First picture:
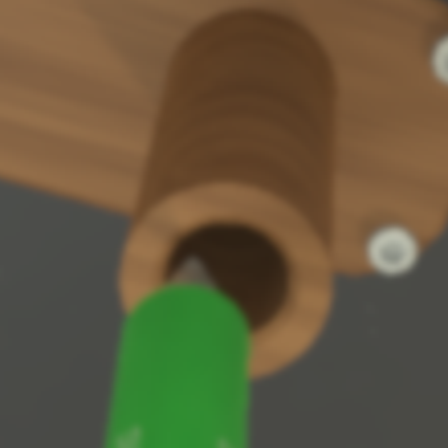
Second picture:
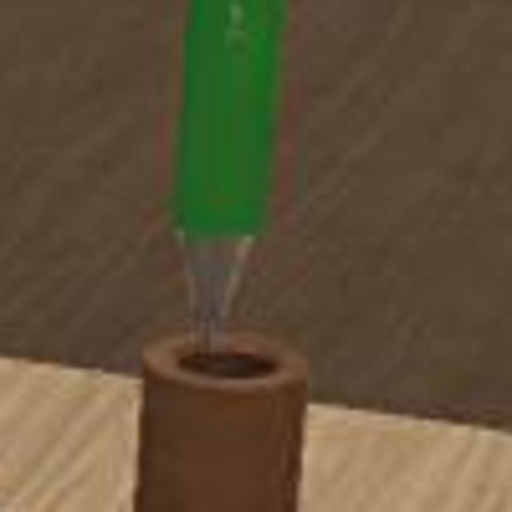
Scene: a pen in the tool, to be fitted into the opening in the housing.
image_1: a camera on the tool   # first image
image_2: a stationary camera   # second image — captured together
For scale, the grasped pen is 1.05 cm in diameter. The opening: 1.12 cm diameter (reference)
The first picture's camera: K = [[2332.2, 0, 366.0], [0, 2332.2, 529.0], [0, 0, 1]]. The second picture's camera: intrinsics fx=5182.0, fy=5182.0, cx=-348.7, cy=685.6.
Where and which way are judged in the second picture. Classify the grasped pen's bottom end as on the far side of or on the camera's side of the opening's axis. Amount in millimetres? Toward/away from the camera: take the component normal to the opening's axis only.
far side, 2.5 mm

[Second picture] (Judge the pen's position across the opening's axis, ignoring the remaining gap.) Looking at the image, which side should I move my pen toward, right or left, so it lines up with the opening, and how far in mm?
Right, 2.3 mm

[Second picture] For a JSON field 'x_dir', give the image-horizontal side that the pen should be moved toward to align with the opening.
right

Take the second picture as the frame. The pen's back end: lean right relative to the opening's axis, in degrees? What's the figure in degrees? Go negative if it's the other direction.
+1

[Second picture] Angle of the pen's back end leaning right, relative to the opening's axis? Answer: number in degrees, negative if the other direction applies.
+1

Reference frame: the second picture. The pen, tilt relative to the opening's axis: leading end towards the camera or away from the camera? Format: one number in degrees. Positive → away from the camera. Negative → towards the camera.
+3

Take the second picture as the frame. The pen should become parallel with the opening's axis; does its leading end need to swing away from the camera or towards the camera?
towards
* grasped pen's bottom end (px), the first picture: (193, 264)
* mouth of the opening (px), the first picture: (226, 284)
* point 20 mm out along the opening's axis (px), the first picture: (213, 378)
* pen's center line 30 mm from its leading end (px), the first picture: (178, 426)
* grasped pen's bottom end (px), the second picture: (206, 349)
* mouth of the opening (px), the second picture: (226, 359)
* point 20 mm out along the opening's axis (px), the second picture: (238, 190)
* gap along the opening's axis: 0.2 mm
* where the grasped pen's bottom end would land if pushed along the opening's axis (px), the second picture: (206, 350)
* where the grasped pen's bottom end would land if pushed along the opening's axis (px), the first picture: (193, 263)
